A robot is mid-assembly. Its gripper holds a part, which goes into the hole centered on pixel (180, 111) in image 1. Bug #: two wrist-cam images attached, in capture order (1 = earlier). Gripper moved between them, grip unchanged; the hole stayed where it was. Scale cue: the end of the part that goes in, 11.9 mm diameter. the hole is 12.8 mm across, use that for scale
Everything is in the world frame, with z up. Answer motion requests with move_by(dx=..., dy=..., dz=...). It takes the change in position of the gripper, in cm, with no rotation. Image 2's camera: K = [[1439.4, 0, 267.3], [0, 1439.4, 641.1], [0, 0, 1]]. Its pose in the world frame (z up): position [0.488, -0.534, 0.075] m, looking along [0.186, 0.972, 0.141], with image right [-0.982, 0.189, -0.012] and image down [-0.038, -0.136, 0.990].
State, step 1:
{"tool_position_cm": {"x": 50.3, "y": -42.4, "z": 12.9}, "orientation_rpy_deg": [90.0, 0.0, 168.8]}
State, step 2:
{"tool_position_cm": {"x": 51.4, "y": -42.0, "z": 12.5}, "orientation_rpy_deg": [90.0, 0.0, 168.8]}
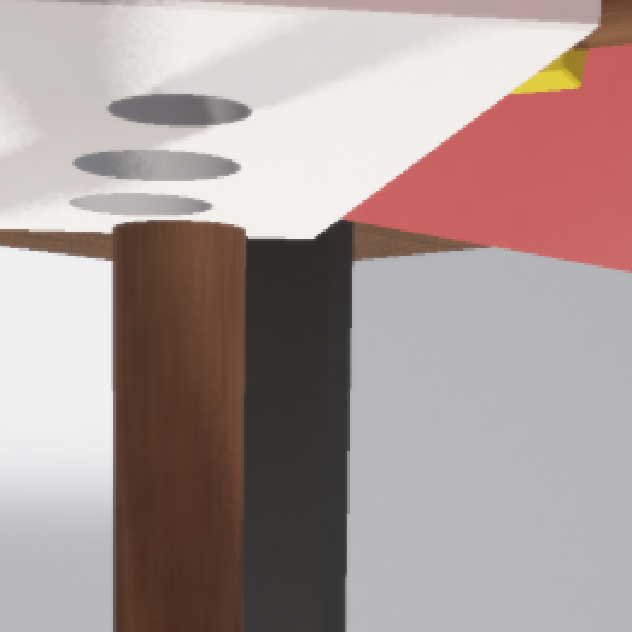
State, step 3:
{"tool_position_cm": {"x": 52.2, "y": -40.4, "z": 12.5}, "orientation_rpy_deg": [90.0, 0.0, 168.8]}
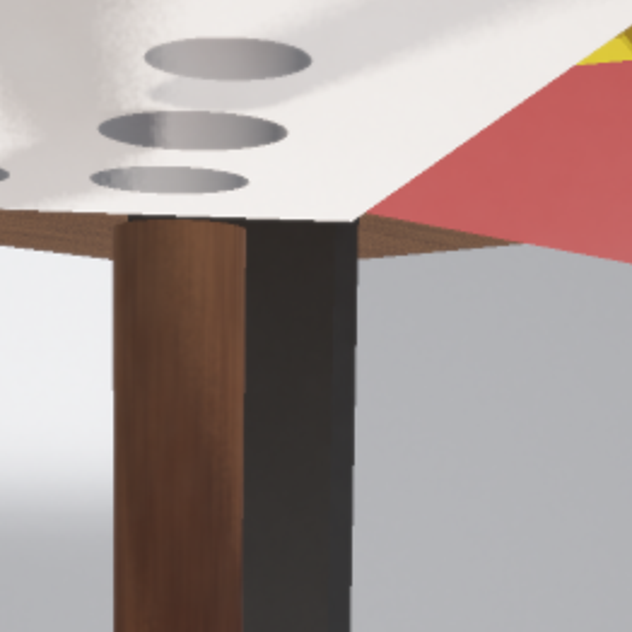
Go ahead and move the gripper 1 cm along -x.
move_by(dx=-1.0, dy=0.0, dz=0.0)
